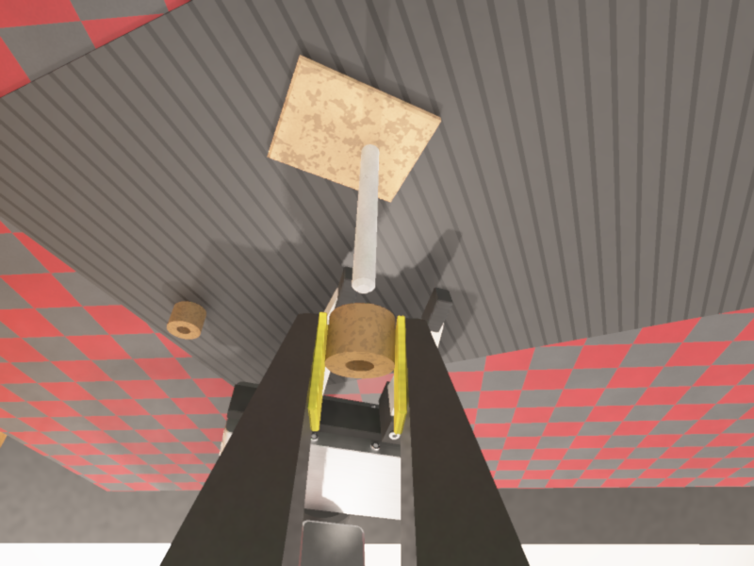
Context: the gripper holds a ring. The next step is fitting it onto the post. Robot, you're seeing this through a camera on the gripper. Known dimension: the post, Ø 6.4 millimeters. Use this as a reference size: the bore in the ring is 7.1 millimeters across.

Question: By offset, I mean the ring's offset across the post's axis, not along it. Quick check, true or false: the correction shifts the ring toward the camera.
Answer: False
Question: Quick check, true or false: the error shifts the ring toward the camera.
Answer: True
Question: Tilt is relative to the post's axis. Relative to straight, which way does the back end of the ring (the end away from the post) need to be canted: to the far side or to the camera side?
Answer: Camera side
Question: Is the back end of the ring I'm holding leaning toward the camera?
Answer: No.
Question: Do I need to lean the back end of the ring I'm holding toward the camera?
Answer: Yes.
